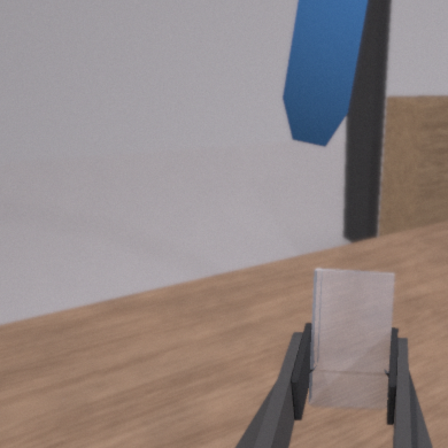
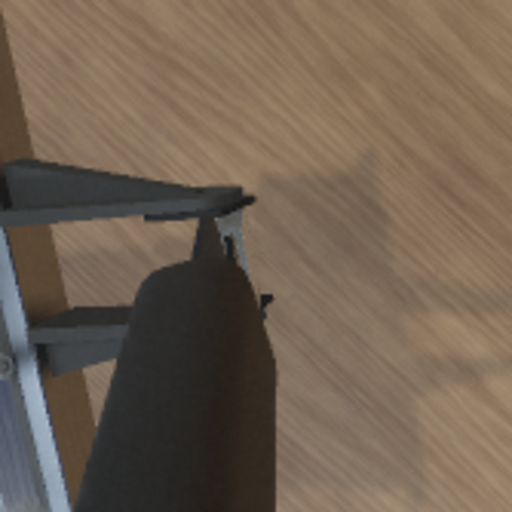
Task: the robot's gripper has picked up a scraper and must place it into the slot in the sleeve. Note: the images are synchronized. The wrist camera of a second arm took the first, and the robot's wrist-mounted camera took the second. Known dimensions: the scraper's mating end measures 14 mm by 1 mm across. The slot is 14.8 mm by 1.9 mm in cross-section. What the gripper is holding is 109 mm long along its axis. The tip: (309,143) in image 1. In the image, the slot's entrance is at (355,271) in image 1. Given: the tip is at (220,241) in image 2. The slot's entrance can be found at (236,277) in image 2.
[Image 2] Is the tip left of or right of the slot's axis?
left
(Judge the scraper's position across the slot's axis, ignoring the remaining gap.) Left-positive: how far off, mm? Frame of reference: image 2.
1.4 mm
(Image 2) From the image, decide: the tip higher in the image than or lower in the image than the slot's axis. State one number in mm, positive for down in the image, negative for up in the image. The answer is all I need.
-11.4
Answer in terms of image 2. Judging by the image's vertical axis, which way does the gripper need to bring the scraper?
Down
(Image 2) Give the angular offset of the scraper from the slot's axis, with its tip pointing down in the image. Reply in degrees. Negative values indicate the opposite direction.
-8
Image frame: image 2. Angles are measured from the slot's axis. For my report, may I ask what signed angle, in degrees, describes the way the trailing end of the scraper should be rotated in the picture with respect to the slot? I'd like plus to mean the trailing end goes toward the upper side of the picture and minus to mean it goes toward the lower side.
+8°
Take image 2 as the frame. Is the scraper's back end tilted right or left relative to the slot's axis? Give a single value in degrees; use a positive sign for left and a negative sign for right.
0
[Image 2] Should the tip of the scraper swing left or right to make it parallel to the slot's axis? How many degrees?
0°
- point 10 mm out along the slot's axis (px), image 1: (357,226)
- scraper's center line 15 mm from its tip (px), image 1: (321,72)
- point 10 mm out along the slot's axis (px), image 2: (235,290)
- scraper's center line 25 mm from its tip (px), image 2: (211,301)
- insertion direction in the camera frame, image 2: [-0.03, -0.28, 0.96]
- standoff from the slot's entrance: 27.3 mm
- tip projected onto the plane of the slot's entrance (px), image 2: (226,211)
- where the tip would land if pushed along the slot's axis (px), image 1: (303,268)
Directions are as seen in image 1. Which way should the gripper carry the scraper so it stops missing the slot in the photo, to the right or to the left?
It should carry it to the right.
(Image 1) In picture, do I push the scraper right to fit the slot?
Yes
